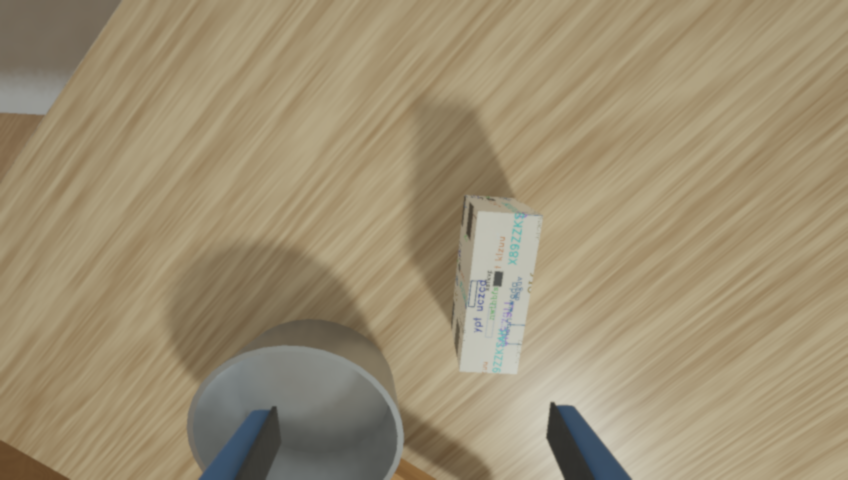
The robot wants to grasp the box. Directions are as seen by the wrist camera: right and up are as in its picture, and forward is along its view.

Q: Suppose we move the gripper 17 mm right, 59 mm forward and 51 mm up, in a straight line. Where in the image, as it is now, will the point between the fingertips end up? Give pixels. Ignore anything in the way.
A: [457, 237]

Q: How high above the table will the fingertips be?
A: 66 mm

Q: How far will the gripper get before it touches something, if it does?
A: All the way

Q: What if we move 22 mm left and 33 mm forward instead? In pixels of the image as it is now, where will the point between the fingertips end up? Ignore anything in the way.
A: [355, 376]

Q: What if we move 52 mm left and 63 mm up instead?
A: [223, 189]
